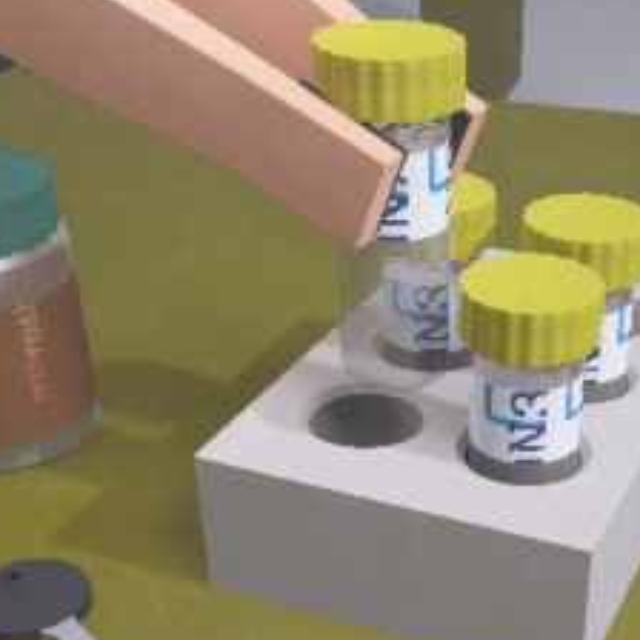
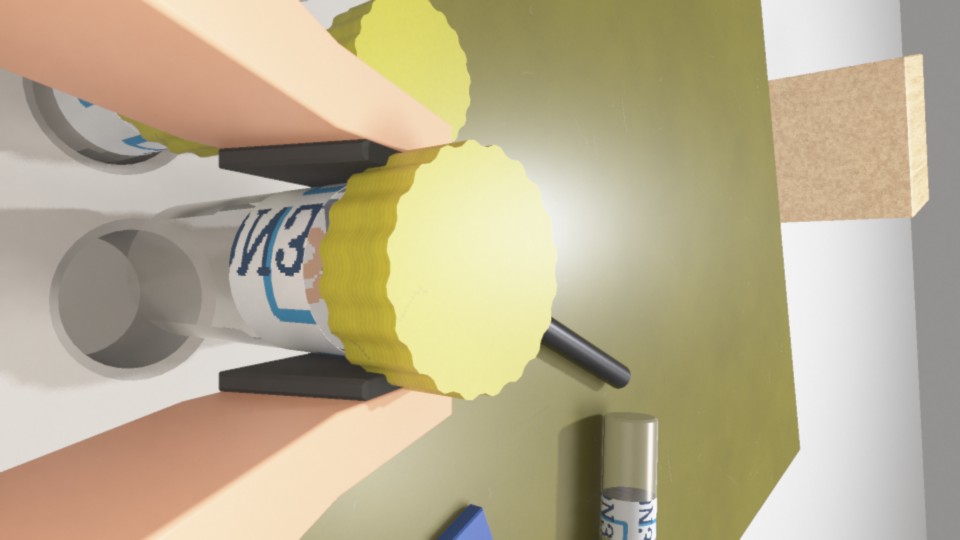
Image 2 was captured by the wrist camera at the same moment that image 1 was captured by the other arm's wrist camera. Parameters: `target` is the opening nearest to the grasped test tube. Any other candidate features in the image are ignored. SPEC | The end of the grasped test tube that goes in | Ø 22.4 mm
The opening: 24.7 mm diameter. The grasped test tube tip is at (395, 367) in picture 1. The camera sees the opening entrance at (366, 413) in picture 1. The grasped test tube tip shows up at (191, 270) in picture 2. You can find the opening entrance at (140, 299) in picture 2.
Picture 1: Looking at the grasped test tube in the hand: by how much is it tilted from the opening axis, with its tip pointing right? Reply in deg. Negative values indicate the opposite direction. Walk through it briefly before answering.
Tip at (395, 367)
50 mm back along its center line: (390, 129)
If it were straight, that would be at (390, 129)
The difference has a component of 0.0 px left
At about 5.33 px/mm, that's 0.0 / 5.33 = 0.0 mm
Its rear end leans asin(0.0 / 50) = 0° that way
Final answer: 0
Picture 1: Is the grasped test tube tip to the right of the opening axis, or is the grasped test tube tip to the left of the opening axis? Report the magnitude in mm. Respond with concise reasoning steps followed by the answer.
Tip at (395, 367), opening at (366, 413)
Gap along the axis ≈ 9.9 mm
Pushed straight in, it lands at (396, 408)
Its miss has a component of 30.3 px right
Scale that way ≈ 4.66 px/mm
Offset = 30.3 / 4.66 = 6.5 mm
Final answer: Right, 6.5 mm
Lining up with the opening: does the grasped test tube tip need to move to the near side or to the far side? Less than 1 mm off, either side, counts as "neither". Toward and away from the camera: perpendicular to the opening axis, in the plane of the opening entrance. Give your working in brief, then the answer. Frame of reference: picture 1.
Picture 1: tip at (395, 367), opening at (366, 413)
Picture 2: tip at (191, 270), opening at (140, 299)
Let g be the gap along the axis, d the offset away from picture 1's camera, and s the offset to the right in picture 1
s ≈ 6.5 mm
In picture 1 it looks 9.6 mm out along the axis: 0.87 g + 0.5 d - 0.01 s = 9.6
In picture 2 it looks -5.6 mm across the axis (down is positive): -0.8 d - 0.6 s = -5.6
Solving: g = 9.9 mm, d = 2.1 mm
Final answer: Near side
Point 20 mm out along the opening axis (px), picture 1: (363, 328)
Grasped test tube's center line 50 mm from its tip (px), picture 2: (385, 270)
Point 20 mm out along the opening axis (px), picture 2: (194, 302)
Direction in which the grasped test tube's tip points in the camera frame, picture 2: [-0.75, 0.00, 0.66]
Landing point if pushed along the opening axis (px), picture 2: (165, 270)
